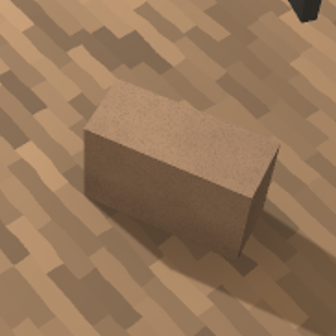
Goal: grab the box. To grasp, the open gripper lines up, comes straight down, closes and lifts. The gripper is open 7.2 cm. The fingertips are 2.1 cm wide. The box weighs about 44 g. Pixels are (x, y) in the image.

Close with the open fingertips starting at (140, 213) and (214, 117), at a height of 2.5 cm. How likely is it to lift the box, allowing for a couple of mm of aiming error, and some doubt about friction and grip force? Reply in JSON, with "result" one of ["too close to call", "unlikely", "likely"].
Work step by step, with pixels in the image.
Way in: clear.
The fingers overlap it by 3.3 cm from their tips.
Width at the pads: 3.6 cm
Once gripped, the pads press on it head-on.
Weight: about 44 g
Center of mass: (177, 170), 0.3 cm horizontally from the middle of where it's gripped
The pads can hold that.
Answer: {"result": "likely"}
